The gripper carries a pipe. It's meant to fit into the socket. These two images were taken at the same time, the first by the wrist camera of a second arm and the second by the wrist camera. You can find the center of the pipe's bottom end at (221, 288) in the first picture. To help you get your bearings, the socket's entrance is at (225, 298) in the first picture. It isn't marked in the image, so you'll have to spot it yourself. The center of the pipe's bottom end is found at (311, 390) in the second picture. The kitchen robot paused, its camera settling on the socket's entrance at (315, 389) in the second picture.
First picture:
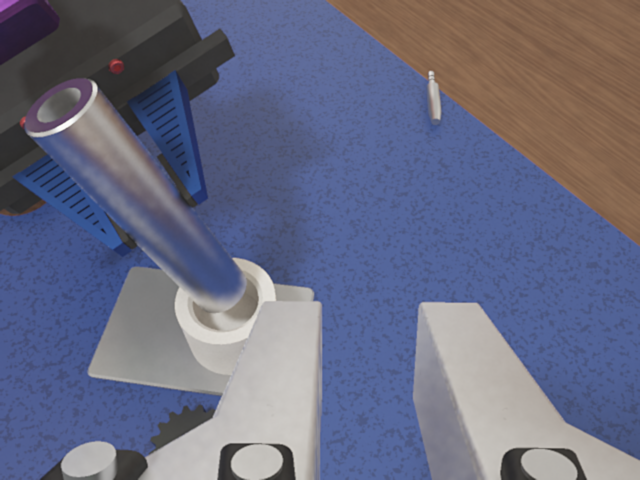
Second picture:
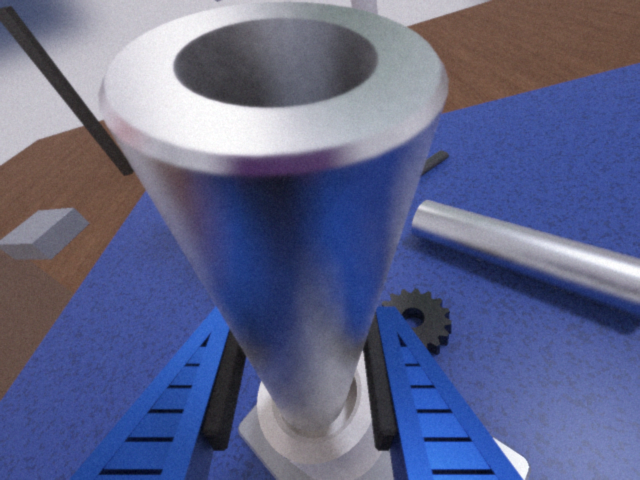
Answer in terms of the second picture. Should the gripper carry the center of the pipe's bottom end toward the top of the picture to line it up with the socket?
Yes
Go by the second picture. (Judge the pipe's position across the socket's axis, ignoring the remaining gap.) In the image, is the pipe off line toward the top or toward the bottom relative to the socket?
Toward the bottom
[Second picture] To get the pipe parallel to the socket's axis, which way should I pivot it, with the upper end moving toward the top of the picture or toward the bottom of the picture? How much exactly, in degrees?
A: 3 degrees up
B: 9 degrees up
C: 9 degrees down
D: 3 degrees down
B
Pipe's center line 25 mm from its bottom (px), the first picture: (189, 252)
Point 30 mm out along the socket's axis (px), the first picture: (212, 254)
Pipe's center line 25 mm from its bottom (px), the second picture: (308, 366)
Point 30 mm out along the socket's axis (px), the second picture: (283, 343)
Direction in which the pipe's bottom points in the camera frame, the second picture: [0.00, 0.61, 0.79]
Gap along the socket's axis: 5 mm
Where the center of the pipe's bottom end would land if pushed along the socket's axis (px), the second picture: (315, 395)
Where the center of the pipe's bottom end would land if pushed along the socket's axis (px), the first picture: (223, 295)
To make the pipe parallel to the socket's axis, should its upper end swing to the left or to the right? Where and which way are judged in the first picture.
Right
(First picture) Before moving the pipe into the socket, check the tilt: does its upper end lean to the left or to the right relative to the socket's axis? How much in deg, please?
16 degrees left
